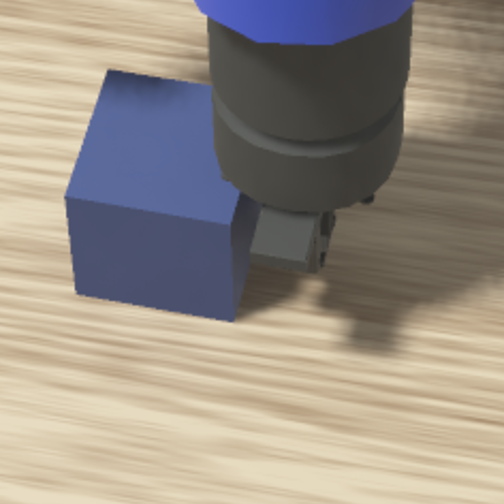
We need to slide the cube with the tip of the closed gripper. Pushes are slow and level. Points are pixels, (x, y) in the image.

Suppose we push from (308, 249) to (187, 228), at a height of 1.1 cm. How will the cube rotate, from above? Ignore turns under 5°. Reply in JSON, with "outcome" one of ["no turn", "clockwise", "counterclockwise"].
{"outcome": "no turn"}
